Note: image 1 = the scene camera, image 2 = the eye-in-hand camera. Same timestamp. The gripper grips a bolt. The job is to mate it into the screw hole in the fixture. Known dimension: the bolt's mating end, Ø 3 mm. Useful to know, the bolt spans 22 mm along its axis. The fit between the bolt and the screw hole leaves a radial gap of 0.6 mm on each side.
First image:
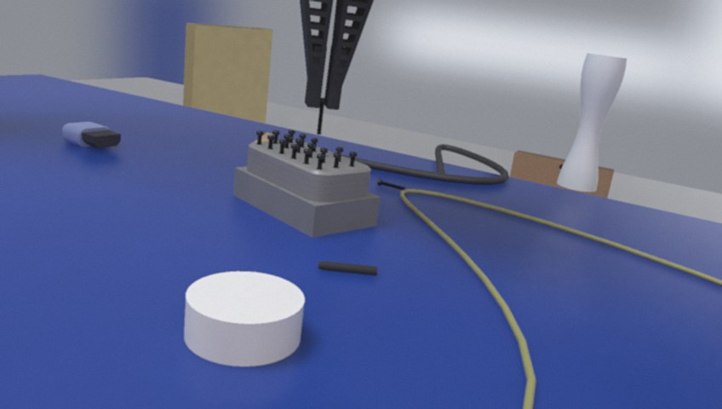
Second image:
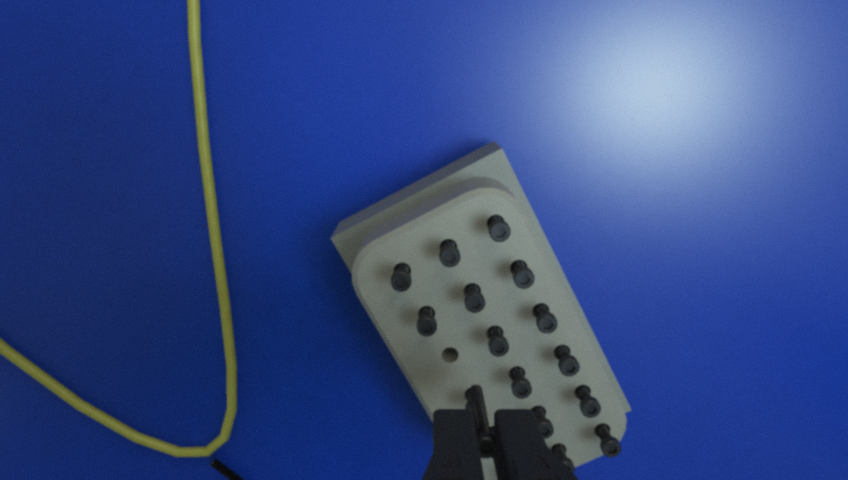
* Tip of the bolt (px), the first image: (318, 134)
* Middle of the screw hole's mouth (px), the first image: (325, 156)
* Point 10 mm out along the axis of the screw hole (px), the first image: (327, 140)
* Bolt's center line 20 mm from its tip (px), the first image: (322, 101)
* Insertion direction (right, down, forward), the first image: [-0.12, 0.95, 0.29]
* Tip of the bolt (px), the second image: (475, 389)
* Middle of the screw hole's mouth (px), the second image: (450, 355)
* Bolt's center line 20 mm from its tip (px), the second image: (484, 442)
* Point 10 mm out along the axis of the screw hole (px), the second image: (451, 374)
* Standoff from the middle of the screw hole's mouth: 12.8 mm
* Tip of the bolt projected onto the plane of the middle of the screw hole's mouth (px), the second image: (471, 363)
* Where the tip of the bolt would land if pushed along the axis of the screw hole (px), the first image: (316, 154)

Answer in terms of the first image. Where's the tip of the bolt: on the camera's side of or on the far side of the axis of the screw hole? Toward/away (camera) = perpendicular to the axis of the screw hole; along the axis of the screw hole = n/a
Far side

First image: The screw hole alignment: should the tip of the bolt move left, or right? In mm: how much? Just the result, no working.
Right, 5.6 mm

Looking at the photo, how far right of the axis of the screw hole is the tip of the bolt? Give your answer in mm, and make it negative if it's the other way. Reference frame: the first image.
-5.6

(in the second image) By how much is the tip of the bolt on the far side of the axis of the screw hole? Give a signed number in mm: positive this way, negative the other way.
+3.0

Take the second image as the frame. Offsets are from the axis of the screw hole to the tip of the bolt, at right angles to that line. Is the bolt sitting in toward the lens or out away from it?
out
